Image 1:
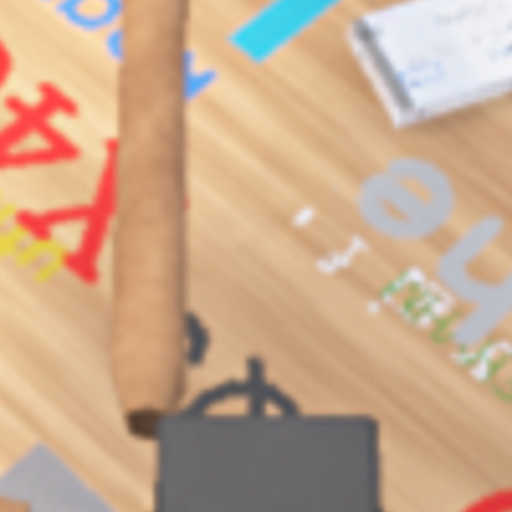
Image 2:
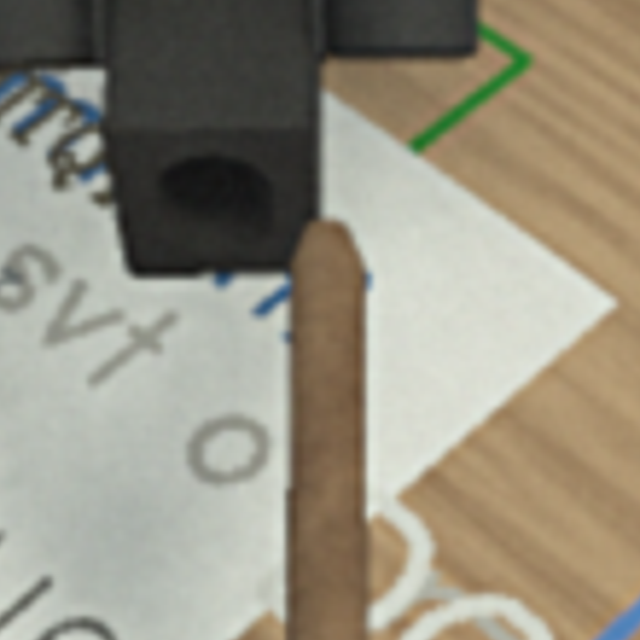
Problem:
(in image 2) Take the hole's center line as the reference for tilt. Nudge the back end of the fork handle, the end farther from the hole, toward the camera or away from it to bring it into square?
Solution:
Toward the camera
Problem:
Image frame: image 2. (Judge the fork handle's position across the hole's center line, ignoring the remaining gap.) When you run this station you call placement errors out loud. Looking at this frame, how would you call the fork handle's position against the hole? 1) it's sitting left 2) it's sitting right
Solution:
2
